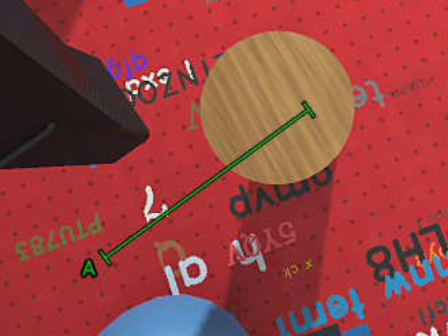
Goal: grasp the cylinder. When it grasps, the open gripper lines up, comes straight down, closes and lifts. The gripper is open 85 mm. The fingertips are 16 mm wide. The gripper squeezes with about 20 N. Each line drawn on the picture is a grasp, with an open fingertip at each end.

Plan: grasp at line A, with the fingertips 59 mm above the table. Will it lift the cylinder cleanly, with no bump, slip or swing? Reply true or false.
false
